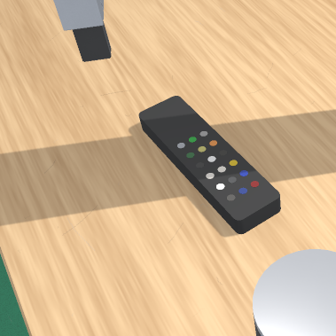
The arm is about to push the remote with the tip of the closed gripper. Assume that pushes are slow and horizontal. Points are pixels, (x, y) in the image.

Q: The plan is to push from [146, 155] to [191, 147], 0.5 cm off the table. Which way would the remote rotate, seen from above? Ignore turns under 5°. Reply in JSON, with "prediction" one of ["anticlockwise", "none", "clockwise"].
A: {"prediction": "clockwise"}
